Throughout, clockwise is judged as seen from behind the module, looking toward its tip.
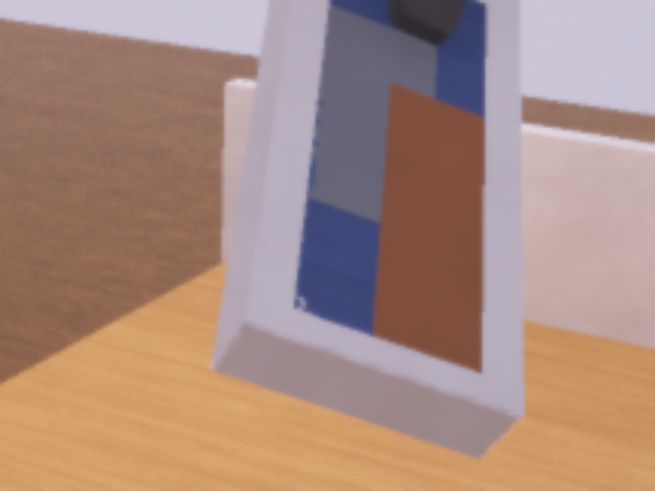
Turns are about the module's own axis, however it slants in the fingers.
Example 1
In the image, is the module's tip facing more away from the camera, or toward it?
Toward
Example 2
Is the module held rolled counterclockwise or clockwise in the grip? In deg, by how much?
4.1 degrees clockwise
